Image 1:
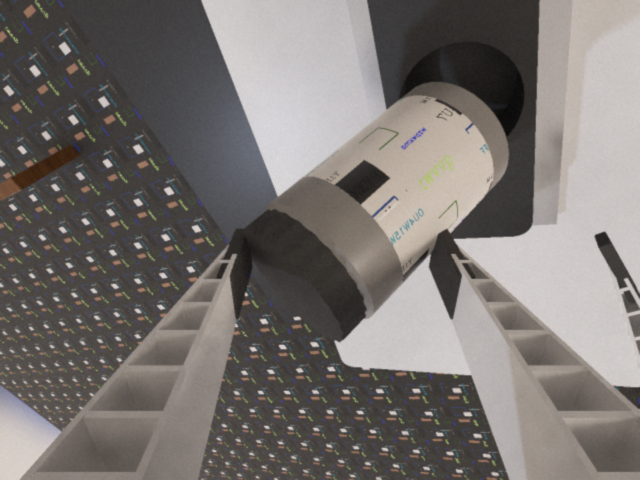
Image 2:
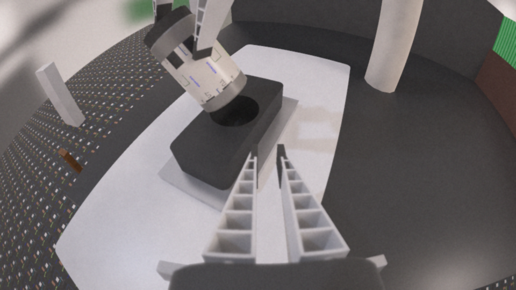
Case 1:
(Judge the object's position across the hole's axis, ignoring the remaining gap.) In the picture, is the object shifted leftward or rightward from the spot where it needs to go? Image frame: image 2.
It's shifted leftward.
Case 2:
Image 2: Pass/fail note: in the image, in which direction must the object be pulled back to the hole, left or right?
Right
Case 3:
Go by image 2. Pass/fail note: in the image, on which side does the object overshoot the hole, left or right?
Left
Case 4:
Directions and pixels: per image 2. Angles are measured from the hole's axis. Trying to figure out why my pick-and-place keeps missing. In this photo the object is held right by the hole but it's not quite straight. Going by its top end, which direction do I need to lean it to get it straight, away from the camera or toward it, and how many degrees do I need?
Toward the camera, 15°
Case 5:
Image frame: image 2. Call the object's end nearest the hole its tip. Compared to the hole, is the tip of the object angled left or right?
Right.
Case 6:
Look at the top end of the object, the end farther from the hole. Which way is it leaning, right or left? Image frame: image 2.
Left
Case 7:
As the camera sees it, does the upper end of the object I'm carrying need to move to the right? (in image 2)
Yes
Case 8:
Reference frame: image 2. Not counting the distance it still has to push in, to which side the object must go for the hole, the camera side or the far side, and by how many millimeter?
To the far side, 3.1 mm.
